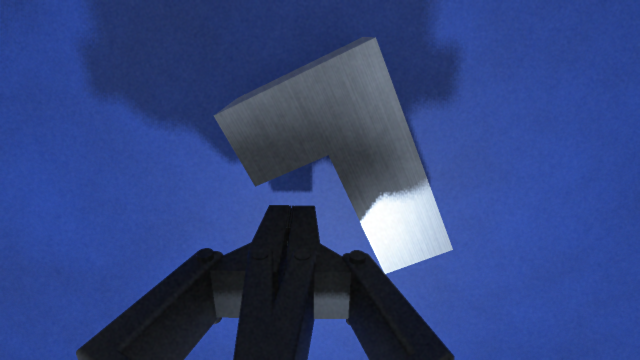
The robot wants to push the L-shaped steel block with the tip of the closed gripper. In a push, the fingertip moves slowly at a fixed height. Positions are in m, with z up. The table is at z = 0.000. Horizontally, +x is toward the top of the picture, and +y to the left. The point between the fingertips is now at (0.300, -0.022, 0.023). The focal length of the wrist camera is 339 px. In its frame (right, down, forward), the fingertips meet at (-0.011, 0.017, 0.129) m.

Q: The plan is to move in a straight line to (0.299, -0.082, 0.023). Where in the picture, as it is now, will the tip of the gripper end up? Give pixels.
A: (450, 227)

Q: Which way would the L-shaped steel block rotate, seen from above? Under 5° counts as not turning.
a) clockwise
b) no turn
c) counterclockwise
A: c

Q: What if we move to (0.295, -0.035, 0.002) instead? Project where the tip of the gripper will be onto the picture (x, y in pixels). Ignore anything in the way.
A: (324, 210)

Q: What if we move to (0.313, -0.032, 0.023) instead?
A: (316, 194)
